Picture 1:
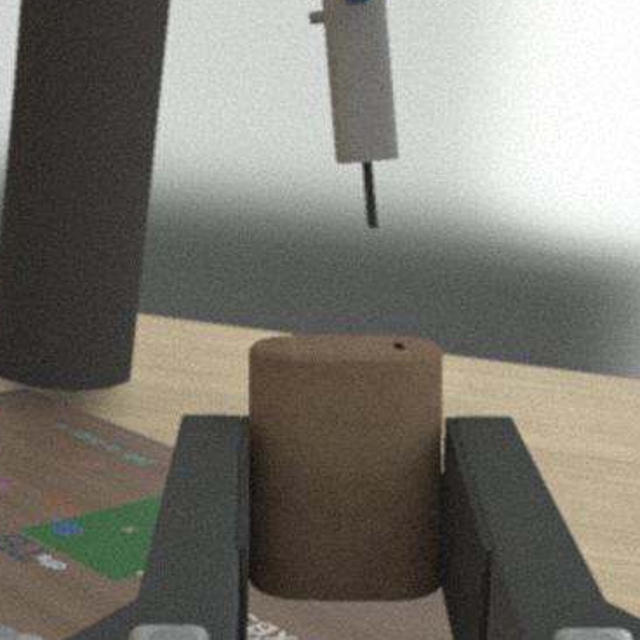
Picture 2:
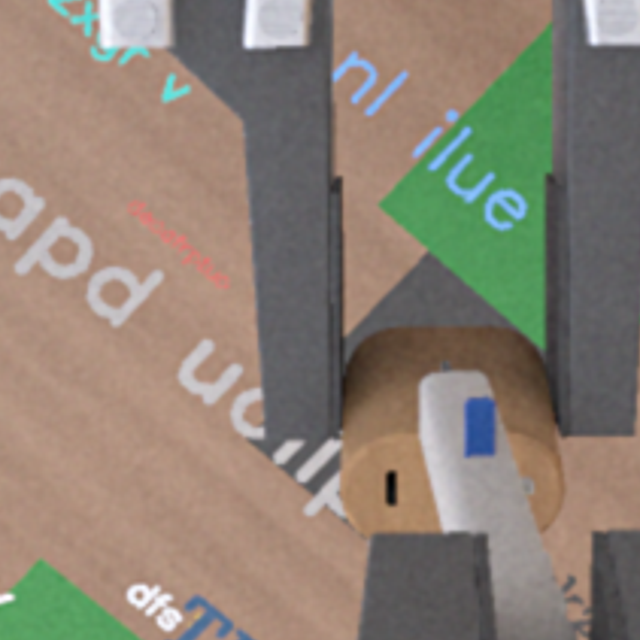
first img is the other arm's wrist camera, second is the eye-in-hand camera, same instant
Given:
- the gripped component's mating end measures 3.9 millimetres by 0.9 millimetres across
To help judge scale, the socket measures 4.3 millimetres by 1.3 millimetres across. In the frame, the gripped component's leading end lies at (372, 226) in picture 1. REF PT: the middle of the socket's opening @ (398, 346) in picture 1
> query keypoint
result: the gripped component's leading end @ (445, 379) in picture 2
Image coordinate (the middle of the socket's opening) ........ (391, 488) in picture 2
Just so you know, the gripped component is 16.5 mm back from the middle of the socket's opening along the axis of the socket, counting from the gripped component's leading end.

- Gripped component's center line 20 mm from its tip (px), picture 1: (356, 34)
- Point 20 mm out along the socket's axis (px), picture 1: (399, 180)
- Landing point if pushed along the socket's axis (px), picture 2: (440, 311)
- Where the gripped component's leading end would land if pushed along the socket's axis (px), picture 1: (371, 383)
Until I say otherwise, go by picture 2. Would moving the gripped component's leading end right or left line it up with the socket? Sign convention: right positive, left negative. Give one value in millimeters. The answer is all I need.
-5.7
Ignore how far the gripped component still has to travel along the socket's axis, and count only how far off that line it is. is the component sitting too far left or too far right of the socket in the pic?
too far right
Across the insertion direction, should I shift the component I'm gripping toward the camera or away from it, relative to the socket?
I should shift it away from the camera.
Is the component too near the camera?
Yes
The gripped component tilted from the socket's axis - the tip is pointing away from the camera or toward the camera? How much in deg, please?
0°
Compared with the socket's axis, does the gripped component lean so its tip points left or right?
Left
